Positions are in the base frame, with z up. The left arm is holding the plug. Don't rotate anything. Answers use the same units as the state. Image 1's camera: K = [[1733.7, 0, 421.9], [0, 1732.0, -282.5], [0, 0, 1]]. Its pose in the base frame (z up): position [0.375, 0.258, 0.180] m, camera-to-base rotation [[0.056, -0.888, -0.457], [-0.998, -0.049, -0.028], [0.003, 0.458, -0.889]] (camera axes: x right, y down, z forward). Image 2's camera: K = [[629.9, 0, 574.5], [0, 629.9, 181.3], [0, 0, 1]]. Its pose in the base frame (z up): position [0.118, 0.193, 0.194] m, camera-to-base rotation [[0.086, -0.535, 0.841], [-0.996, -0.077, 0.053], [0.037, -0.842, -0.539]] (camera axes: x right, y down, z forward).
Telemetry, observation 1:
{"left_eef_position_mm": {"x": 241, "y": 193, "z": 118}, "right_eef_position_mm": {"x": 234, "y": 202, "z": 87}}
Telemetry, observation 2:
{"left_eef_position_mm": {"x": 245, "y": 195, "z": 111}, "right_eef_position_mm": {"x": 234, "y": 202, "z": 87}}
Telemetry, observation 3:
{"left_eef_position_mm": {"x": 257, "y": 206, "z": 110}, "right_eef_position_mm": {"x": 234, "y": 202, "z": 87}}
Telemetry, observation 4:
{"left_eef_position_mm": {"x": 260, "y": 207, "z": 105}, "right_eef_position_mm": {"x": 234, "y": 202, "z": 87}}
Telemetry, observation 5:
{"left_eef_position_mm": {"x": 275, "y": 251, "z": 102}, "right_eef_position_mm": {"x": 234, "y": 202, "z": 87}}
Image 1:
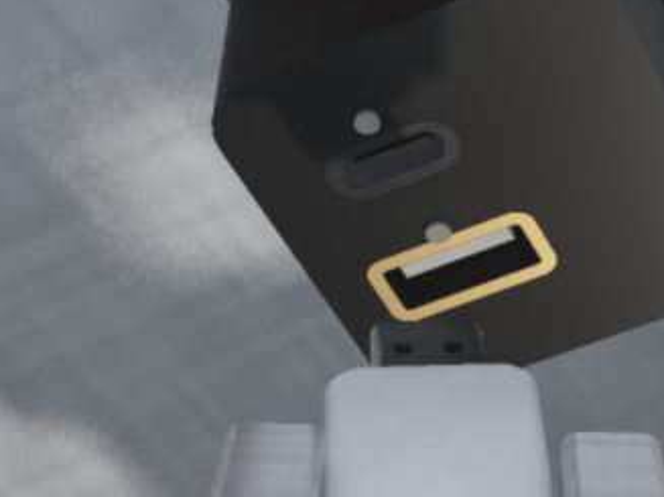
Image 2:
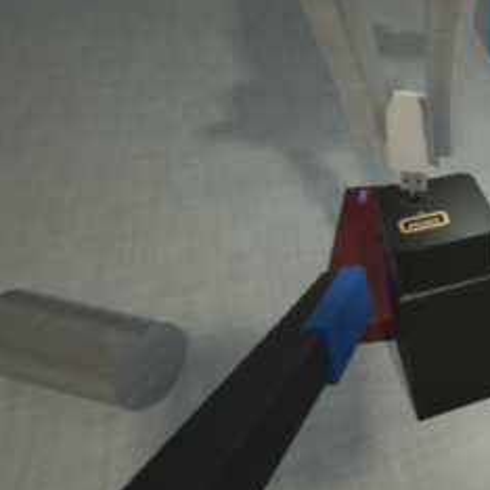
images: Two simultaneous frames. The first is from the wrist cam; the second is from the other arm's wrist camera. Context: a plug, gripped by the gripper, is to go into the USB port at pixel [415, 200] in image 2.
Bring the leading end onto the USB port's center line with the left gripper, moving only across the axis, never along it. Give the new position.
{"x": 283, "y": 254, "z": 102}
